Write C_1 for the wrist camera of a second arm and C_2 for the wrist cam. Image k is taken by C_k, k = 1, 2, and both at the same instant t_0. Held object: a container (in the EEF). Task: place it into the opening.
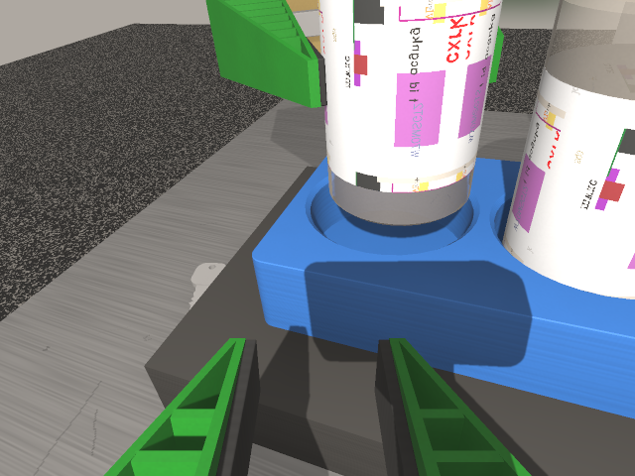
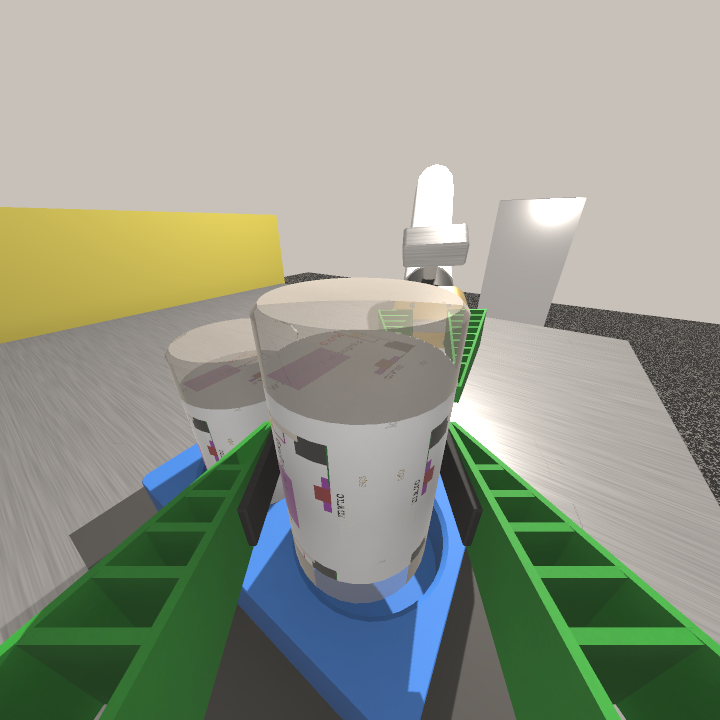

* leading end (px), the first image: (397, 188)
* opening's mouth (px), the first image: (389, 201)
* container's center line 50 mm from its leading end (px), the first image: (404, 65)
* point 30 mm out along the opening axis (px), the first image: (392, 133)
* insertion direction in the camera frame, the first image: [0.07, 0.80, 0.60]
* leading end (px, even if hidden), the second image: (359, 524)
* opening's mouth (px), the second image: (369, 520)
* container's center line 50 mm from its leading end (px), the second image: (359, 441)
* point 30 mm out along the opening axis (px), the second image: (370, 476)
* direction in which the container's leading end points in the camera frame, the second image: [0.00, 0.89, 0.46]
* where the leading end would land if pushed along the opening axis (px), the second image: (359, 528)
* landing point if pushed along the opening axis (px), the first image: (397, 195)
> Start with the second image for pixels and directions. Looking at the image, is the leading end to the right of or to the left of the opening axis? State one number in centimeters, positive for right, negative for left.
-0.44
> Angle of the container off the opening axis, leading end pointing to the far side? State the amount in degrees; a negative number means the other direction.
0
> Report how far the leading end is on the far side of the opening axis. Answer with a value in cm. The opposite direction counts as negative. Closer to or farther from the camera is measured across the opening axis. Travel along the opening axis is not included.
-0.37
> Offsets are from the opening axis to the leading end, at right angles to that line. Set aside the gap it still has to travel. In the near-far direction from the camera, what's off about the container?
It's too near the camera.
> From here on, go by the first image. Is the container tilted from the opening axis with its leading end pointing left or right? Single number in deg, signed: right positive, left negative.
0
